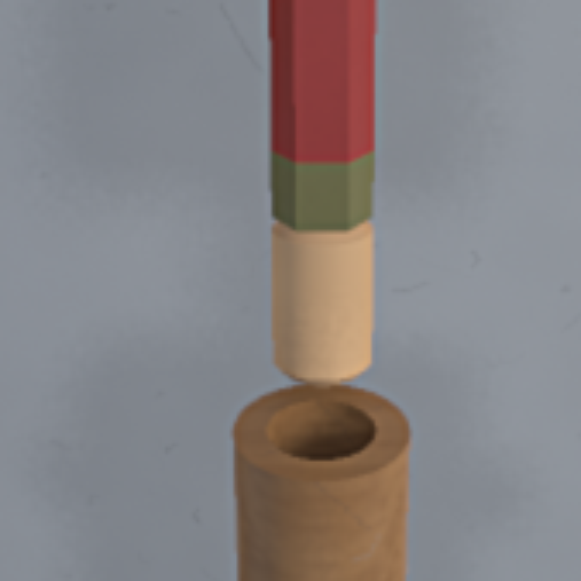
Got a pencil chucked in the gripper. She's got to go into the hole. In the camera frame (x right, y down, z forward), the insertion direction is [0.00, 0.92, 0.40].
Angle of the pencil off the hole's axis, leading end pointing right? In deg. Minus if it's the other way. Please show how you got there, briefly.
Leading end at (322, 369)
20 mm back along its center line: (322, 141)
If it were straight, that would be at (322, 149)
The difference has a component of 0.2 px right
At about 12.61 px/mm, that's 0.2 / 12.61 = 0.0 mm
Its rear end leans asin(0.0 / 20) = 0° that way
Answer: 0
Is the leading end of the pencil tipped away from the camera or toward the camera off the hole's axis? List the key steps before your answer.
If it were straight, the pencil would be seen about 59° from end-on
It's seen about 65° from end-on
Its rear end leans 65 - 59 = 6° away from the camera, so its leading end points toward the camera
Answer: toward
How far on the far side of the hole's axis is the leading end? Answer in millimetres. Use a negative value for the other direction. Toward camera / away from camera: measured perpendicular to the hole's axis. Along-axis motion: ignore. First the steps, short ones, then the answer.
Leading end at (322, 369), hole at (321, 429)
Gap along the axis ≈ 1.5 mm
Pushed straight in, it lands at (322, 384)
Its miss has a component of 44.7 px away from the camera
Scale that way ≈ 6.51 px/mm
Offset = 44.7 / 6.51 = 6.9 mm
Answer: +6.9
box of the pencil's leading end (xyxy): [284, 354, 359, 386]
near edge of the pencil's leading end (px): (322, 386)
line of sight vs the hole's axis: 57°
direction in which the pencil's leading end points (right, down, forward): [0.00, 0.95, 0.30]
